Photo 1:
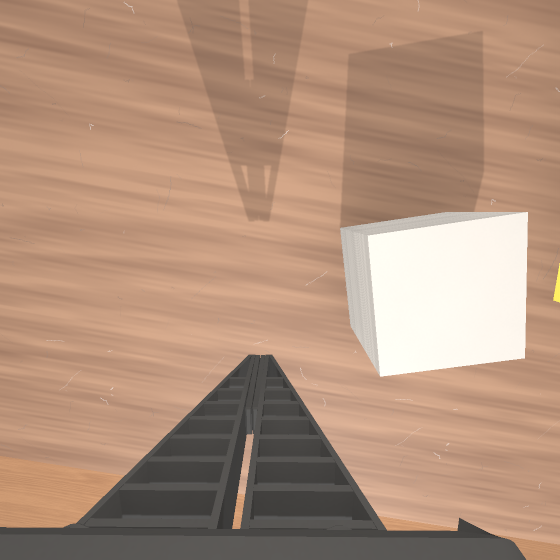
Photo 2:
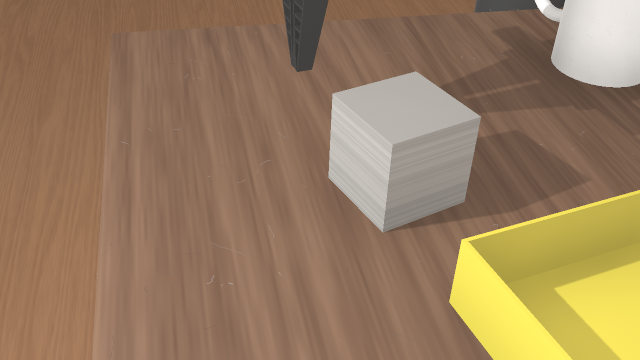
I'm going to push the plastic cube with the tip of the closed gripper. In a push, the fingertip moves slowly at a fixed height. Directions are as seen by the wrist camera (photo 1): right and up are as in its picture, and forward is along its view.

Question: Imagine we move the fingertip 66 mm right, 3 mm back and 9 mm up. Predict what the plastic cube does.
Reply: It slides, and turns counterclockwise by about 25° (seen from above).

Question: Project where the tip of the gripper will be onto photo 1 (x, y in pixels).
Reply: [419, 346]

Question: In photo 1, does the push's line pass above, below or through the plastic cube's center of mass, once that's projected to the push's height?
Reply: Below it

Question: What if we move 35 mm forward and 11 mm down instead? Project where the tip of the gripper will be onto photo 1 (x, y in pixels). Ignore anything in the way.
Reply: [264, 366]

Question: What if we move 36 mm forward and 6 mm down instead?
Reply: [264, 357]

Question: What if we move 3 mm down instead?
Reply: [260, 372]
